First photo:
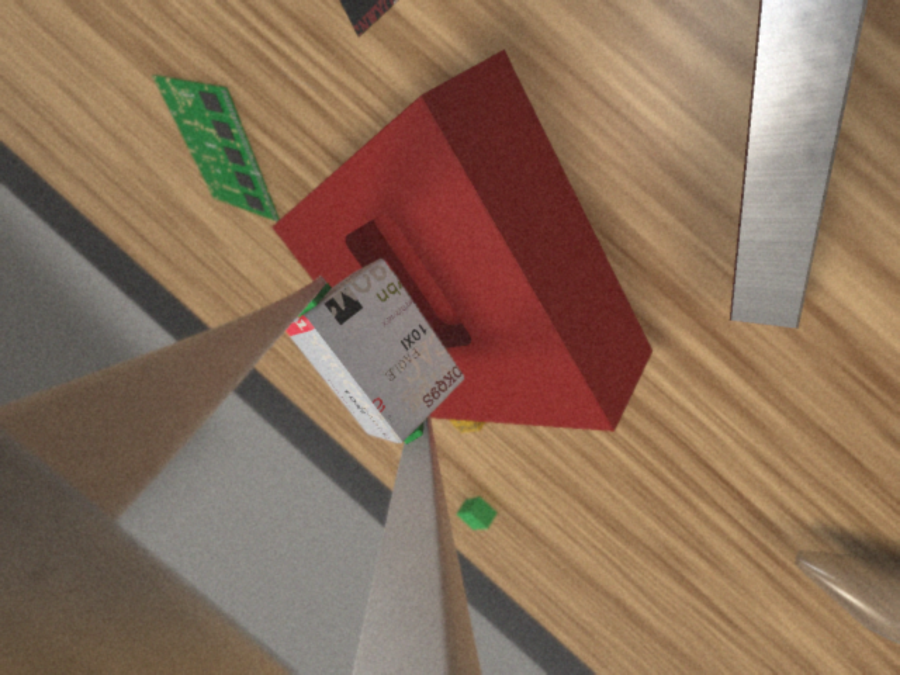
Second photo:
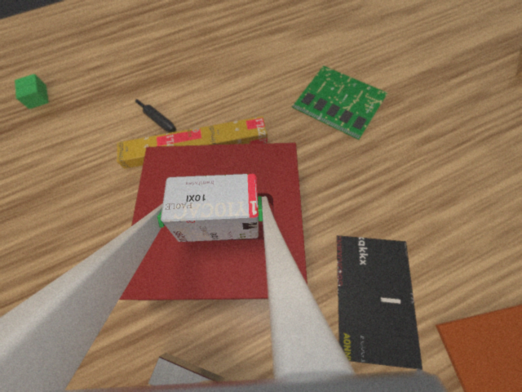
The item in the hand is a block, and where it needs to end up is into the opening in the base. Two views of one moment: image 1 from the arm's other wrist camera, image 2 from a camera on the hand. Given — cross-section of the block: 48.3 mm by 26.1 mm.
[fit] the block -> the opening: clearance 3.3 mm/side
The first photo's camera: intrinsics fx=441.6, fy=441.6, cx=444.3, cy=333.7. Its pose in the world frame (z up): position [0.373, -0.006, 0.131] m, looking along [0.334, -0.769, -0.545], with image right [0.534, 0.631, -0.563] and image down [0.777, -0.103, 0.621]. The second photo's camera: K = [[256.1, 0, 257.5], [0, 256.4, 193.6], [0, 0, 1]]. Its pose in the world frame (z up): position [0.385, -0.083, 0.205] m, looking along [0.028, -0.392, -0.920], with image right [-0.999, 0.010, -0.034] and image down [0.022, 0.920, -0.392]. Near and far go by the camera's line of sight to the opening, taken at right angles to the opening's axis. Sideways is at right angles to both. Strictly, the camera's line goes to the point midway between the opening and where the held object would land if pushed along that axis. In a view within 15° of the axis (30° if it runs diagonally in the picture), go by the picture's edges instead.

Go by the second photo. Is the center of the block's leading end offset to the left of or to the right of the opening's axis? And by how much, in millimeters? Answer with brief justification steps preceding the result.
Leading end at (218, 220), opening at (233, 216)
Gap along the axis ≈ 11.9 mm
Pushed straight in, it lands at (221, 225)
Its miss has a component of 14.3 px left
Scale that way ≈ 1.51 px/mm
Offset = 14.3 / 1.51 = 9.5 mm
Answer: Left, 9.5 mm

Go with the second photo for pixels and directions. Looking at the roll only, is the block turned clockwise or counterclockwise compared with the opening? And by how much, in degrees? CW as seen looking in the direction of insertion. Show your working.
Across its leading end, its midline runs from (180, 222) to (256, 218)
Matched to the opening, that would run from (181, 220) to (256, 220)
So it's rolled about 3° counterclockwise
Answer: Counterclockwise, 3 degrees

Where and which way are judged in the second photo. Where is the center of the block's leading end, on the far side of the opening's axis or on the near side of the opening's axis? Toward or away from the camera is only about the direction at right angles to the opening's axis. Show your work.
The second photo: leading end at (218, 220), opening at (233, 216)
The first photo: leading end at (408, 323), opening at (407, 290)
Let g be the gap along the axis, d the offset away from the second photo's camera, and s the offset to the right in the second photo
s ≈ -9.5 mm
In the second photo it looks 1.0 mm out along the axis: 0.34 g + 0.94 d + 0.08 s = 1.0
In the first photo it looks 7.5 mm out along the axis: 0.83 g + 0.54 d + 0.12 s = 7.5
Solving: g = 12.0 mm, d = -2.5 mm
Answer: Near side

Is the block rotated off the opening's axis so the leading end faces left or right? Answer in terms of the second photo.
Left

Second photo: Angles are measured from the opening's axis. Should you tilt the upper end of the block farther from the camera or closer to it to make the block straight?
closer

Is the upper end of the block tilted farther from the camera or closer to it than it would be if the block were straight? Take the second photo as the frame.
farther

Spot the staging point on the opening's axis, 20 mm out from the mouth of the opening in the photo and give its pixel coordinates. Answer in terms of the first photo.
(371, 323)

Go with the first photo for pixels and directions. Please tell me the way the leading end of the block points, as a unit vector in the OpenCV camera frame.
[0.65, -0.60, 0.47]

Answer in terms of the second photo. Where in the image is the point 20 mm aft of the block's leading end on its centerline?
(213, 205)

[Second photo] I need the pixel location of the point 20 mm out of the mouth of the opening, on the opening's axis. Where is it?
(228, 205)

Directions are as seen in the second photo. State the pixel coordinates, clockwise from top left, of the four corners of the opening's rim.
(194, 194), (273, 192), (274, 239), (190, 240)

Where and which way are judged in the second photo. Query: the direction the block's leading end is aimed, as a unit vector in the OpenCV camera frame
[0.00, 0.49, 0.87]

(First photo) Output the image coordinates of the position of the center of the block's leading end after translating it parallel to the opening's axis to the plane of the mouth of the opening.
(428, 303)

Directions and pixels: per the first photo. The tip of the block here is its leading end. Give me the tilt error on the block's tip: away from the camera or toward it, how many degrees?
Toward the camera, 6°

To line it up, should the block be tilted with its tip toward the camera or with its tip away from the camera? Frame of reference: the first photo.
Tilt it 6° with its tip away from the camera.
